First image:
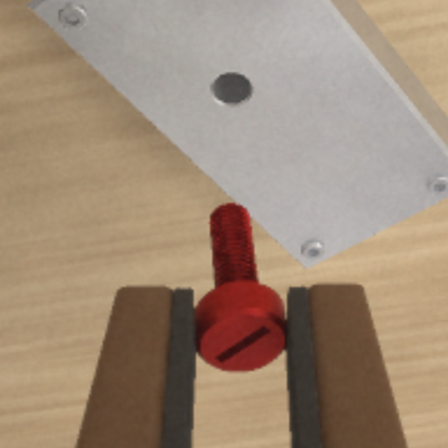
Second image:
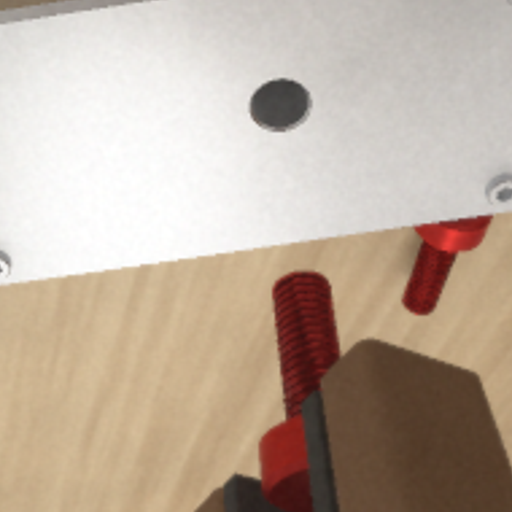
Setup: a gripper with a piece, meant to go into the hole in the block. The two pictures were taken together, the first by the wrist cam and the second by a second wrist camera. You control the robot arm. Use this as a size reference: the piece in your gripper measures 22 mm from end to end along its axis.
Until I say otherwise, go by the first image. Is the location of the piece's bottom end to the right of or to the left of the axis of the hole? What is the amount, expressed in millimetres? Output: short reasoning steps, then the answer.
Tip at [229, 217], hole at [231, 90]
Gap along the axis ≈ 29.6 mm
Pushed straight in, it lands at [230, 93]
Its miss has a component of 0.8 px left
Scale that way ≈ 5.77 px/mm
Offset = 0.8 / 5.77 = 0.1 mm
=> 0.1 mm left
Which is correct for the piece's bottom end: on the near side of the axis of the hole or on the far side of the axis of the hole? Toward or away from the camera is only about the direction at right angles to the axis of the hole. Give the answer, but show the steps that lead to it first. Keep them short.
The first image: tip at [229, 217], hole at [231, 90]
The second image: tip at [300, 287], hole at [280, 106]
Let g be the gap along the axis, d the offset away from the first image's camera, and s the offset to the right in the first image
s ≈ -0.1 mm
In the first image it looks 18.3 mm out along the axis: 0.6 g + 0.8 d = 18.3
In the second image it looks 17.3 mm out along the axis: 0.6 g - 0.5 d + 0.63 s = 17.3
Solving: g = 29.5 mm, d = 0.7 mm
=> Far side
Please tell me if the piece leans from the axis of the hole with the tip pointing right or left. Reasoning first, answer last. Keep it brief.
Tip at [229, 217]
20 mm back along its center line: [241, 329]
If it were straight, that would be at [228, 335]
The difference has a component of 12.4 px right
At about 8.12 px/mm, that's 12.4 / 8.12 = 1.5 mm
Its tail end leans asin(1.5 / 20) = 4° that way, so its tip points left
=> Left
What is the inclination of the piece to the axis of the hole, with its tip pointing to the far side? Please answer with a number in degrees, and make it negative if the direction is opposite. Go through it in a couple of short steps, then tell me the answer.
Tip at [229, 217]
20 mm back along its center line: [241, 329]
If it were straight, that would be at [228, 335]
The difference has a component of 5.7 px to the near side
At about 5.17 px/mm, that's 5.7 / 5.17 = 1.1 mm
Its tail end leans asin(1.1 / 20) = 3° that way, so its tip points to the far side
=> 3
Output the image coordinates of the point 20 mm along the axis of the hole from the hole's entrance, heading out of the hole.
[230, 168]
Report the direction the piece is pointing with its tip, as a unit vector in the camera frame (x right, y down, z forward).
[-0.10, -0.51, 0.85]
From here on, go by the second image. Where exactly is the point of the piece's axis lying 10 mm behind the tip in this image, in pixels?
[312, 372]
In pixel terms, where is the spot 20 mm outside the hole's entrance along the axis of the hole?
[297, 223]
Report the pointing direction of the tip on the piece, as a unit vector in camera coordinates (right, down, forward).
[-0.09, -0.86, 0.51]
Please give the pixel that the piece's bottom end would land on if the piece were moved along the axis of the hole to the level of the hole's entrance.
[275, 102]
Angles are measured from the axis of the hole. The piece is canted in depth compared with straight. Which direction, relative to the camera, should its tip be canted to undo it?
Away from the camera
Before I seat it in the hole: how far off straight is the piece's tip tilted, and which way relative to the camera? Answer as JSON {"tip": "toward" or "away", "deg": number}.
{"tip": "toward", "deg": 5}
